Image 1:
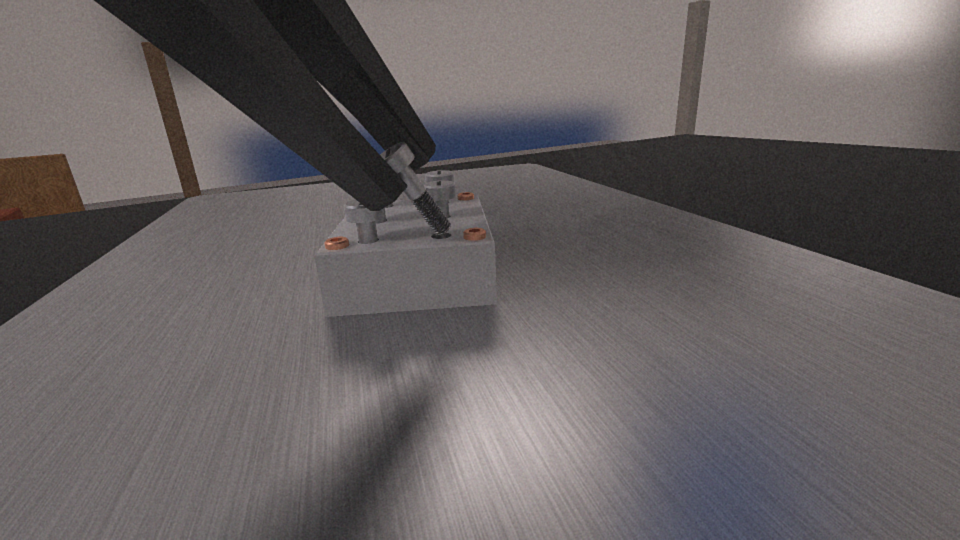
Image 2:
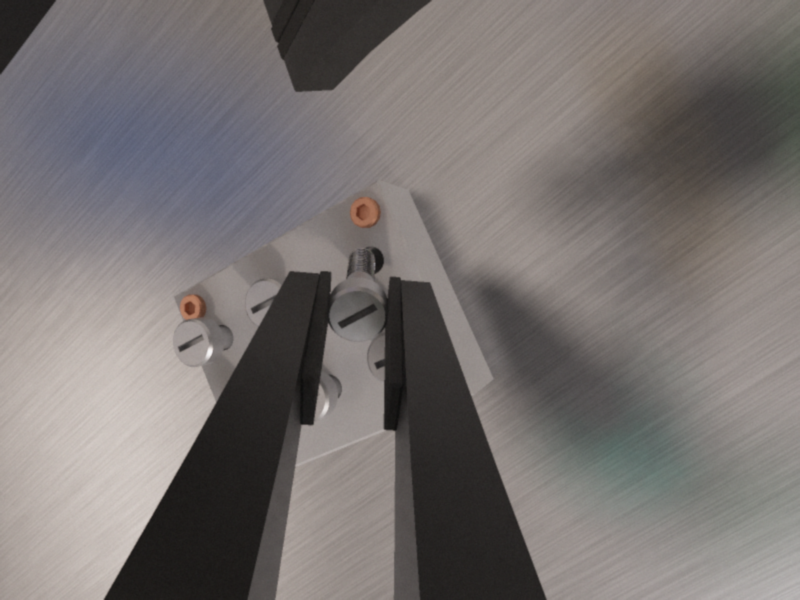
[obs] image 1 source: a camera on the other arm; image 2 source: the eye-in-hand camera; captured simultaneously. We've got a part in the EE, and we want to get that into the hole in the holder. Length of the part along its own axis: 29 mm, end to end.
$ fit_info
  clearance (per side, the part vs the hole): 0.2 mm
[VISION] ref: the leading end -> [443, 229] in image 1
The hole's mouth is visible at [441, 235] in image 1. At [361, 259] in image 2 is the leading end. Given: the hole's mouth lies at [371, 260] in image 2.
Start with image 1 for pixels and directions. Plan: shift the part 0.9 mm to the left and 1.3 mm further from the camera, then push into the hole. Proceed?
Not yet. That move goes the wrong way. Tilt the part's rear end 29 degrees to the right and 10 degrees further from the camera, pivoting on its leading end. Move the part 0.9 mm to the left and 1.3 mm nearer to the camera. Then guide it straight in.
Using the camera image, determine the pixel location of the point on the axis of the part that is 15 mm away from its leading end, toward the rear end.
[416, 191]
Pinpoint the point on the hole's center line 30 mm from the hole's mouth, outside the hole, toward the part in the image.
[433, 135]
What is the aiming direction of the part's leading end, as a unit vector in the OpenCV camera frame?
[0.51, 0.71, 0.48]
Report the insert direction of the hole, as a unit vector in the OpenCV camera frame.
[0.05, 0.93, 0.35]
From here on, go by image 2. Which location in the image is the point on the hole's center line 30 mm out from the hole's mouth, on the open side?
[305, 259]
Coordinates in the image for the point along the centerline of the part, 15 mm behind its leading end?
[359, 286]
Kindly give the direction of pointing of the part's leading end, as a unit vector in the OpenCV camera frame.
[-0.03, -0.42, 0.91]
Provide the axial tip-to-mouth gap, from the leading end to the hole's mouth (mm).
1.5
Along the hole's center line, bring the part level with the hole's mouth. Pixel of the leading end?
[364, 259]
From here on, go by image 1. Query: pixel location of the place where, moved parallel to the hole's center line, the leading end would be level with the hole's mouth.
[444, 234]
